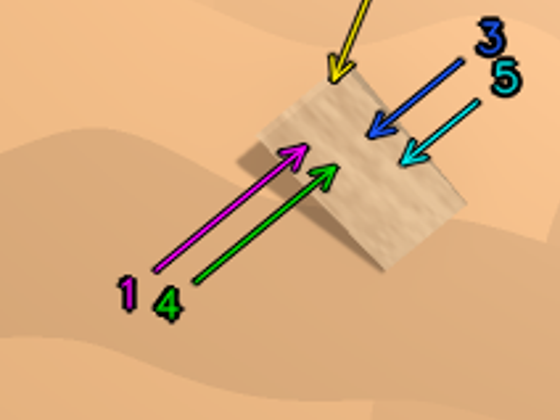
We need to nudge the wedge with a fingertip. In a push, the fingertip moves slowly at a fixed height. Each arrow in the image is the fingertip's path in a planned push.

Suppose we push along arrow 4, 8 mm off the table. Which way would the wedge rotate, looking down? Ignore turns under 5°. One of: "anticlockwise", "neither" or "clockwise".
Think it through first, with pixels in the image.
The push goes from (195, 281) to (334, 167).
In the image, it goes mostly right.
The center of mass is at (351, 151).
The push's line passes through the center of mass.
Pushing right, through the center of mass, slides it with almost no turn.
Answer: neither
